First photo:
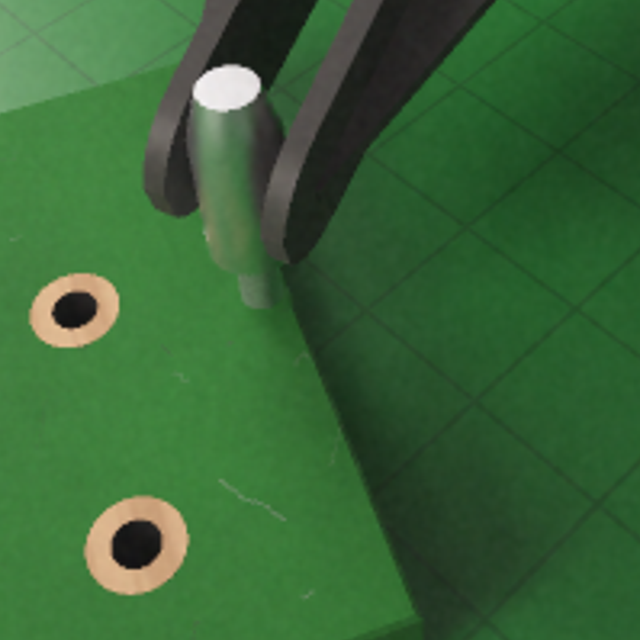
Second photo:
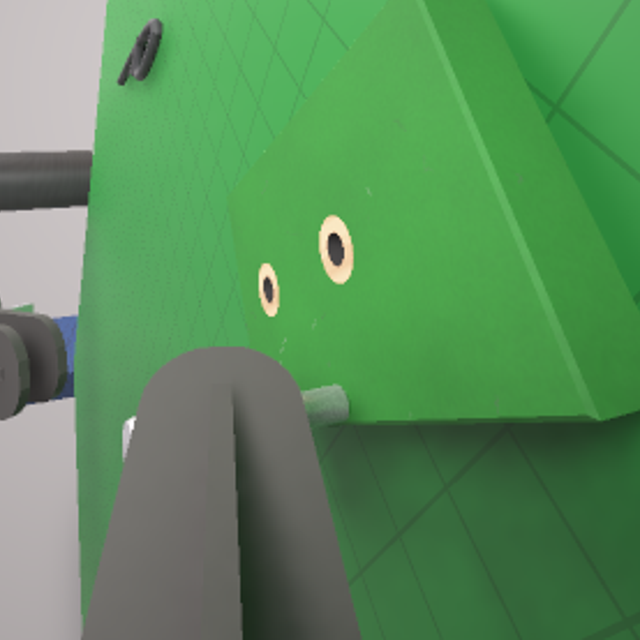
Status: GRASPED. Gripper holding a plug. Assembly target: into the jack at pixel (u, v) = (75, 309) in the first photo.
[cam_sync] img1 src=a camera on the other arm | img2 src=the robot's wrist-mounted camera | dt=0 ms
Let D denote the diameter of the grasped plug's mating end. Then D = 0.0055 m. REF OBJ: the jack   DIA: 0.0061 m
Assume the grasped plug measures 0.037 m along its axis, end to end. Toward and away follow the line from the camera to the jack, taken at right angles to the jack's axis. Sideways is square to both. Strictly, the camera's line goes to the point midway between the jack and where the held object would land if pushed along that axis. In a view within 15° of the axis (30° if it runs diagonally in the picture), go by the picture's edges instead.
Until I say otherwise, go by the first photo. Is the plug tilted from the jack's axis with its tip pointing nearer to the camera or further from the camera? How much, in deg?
4° nearer
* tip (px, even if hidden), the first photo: x=263, y=296
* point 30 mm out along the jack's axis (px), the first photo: x=24, y=158
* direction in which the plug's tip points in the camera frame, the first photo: [0.08, 0.74, 0.66]
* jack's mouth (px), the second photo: x=335, y=249
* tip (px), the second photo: x=343, y=402
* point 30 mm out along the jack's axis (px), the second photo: x=171, y=265
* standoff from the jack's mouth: 1.0 mm
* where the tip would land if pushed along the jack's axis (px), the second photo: x=348, y=400
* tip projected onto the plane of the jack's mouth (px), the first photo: x=263, y=301
